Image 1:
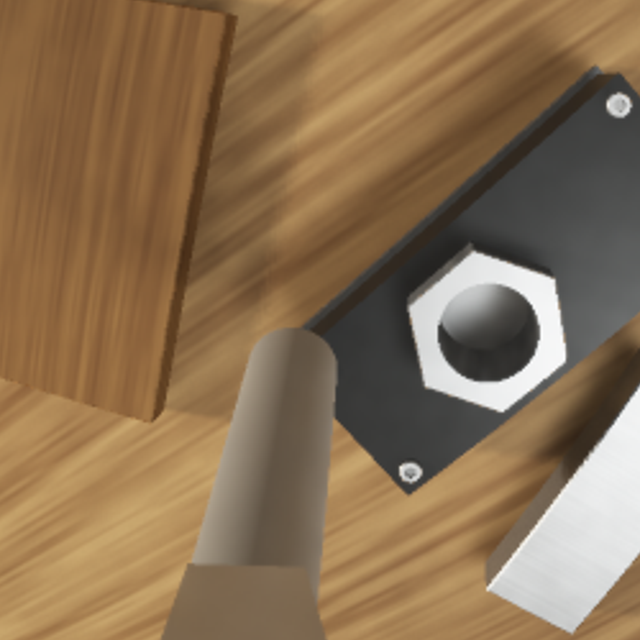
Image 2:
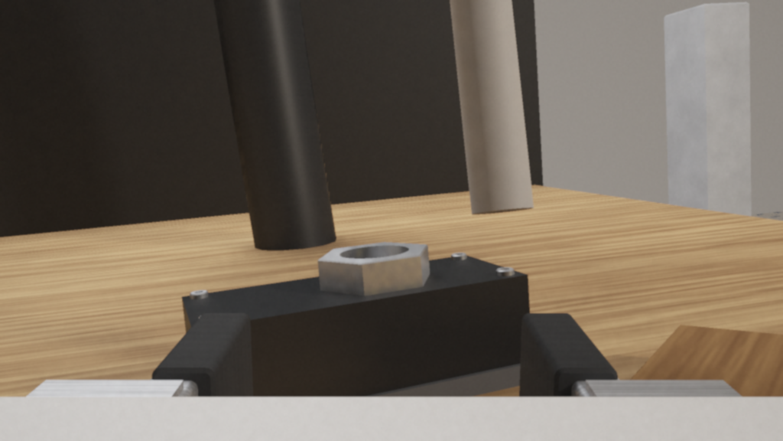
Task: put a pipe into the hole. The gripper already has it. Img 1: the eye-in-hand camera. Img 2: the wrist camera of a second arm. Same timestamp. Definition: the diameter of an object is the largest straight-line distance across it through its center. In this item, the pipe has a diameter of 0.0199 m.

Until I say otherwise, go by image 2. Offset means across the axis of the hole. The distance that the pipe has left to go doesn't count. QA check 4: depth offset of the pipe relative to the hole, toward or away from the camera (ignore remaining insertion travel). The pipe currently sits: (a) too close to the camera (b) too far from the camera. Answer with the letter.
a

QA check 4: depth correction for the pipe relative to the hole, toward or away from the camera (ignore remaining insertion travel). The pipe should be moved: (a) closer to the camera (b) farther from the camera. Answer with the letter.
b

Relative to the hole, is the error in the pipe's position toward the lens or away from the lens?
Toward the lens

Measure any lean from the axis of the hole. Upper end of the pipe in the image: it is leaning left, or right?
left

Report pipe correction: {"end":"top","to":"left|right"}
{"end":"top","to":"right"}

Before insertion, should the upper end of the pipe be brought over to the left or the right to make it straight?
right

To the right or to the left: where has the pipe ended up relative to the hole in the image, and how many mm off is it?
To the right, 43 mm

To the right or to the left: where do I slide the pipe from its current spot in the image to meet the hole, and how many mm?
To the left, 43 mm

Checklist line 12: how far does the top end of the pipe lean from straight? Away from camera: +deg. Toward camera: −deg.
10°

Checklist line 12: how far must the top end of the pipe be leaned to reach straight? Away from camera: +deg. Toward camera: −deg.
-10°

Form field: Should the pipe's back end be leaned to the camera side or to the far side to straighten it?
The back end should be leaned 10° to the camera side.
